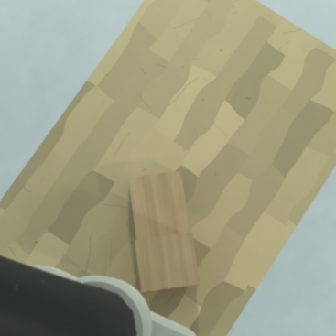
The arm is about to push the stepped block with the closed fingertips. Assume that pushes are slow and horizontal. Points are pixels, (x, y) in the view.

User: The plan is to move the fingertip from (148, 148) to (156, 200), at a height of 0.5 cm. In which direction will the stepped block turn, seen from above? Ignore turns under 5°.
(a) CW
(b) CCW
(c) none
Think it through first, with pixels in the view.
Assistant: In the view, it goes mostly down.
The center of mass is at (164, 246).
The push's line passes through the center of mass.
Pushing down, through the center of mass, slides it with almost no turn.
Answer: c
